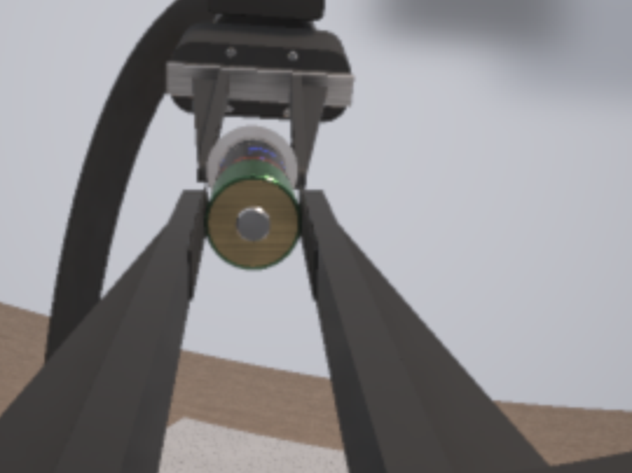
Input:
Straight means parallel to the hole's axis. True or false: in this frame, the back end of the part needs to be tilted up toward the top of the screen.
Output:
True

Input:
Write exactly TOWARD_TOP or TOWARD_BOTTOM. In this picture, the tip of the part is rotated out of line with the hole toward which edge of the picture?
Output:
TOWARD_TOP

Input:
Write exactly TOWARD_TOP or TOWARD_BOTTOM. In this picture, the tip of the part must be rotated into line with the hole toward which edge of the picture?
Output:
TOWARD_BOTTOM

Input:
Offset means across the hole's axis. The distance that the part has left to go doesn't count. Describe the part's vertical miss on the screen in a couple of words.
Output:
Too far down
